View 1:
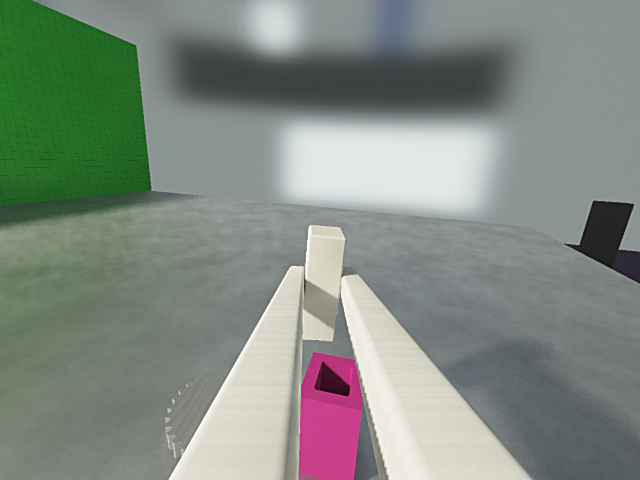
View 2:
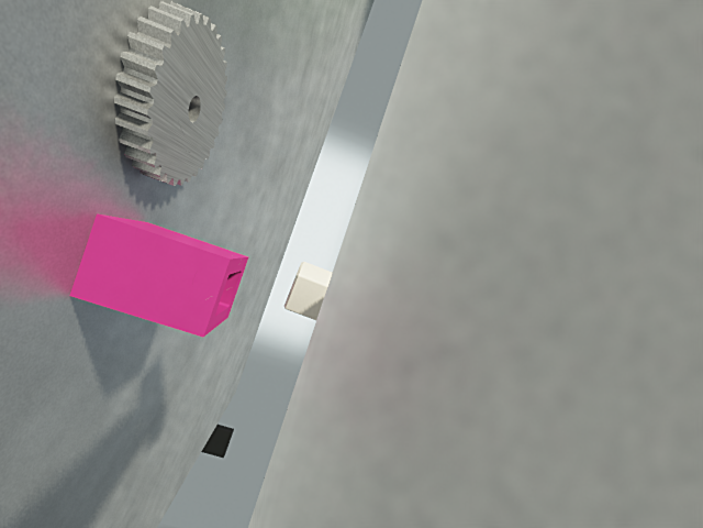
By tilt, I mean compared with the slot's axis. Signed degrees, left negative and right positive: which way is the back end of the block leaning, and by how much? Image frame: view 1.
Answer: +2°
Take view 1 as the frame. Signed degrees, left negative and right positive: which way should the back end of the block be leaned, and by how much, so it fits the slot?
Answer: -2°
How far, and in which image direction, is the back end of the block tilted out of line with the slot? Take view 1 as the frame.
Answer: 2° to the right
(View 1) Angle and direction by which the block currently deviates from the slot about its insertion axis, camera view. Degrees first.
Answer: 14° counterclockwise
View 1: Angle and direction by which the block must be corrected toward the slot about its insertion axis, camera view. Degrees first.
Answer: 14° clockwise
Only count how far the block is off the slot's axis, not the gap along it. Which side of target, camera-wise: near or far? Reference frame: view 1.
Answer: Far.
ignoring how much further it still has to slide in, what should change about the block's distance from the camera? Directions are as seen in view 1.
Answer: make it closer
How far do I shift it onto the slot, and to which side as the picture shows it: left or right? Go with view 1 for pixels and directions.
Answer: 9.3 mm to the right
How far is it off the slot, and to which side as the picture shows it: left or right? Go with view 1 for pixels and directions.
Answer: 9.3 mm to the left
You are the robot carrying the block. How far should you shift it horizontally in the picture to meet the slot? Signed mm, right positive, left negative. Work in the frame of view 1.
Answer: +9.3 mm
